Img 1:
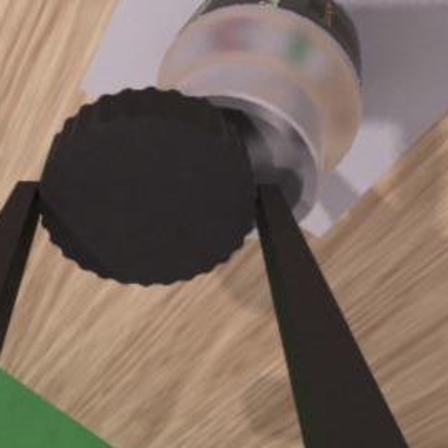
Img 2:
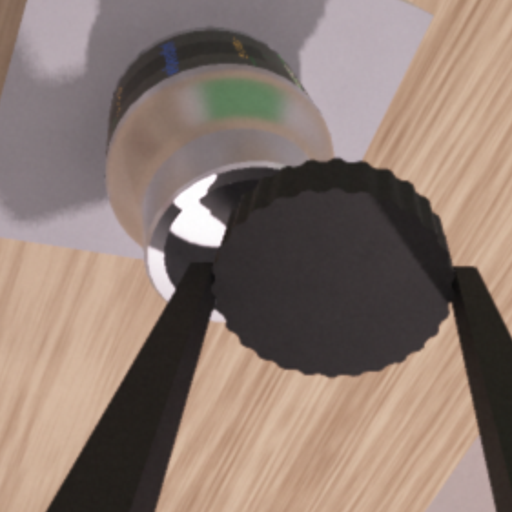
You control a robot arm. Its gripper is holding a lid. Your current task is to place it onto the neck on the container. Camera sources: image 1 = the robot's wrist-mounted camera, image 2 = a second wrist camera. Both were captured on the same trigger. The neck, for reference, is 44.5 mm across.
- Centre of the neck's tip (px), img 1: (228, 171)
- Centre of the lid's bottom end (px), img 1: (148, 175)
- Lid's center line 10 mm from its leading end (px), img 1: (147, 203)
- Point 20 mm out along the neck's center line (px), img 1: (208, 225)
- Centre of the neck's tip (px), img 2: (247, 249)
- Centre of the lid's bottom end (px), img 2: (334, 255)
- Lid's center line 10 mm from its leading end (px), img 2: (333, 286)
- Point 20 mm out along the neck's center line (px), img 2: (264, 310)
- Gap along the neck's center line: 8 mm
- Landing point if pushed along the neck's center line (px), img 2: (324, 234)
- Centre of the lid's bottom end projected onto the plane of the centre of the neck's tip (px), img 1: (159, 156)

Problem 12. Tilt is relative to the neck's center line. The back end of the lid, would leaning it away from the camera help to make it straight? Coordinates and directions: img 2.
Yes

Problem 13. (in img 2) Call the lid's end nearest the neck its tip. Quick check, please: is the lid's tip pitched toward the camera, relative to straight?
No

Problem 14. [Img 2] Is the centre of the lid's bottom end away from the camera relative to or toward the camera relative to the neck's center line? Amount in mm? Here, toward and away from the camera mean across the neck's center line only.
4 mm away

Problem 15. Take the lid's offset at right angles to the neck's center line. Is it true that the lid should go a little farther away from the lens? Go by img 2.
No

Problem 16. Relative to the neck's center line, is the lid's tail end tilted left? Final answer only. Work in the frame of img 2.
Yes

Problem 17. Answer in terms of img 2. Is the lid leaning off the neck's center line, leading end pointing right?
Yes
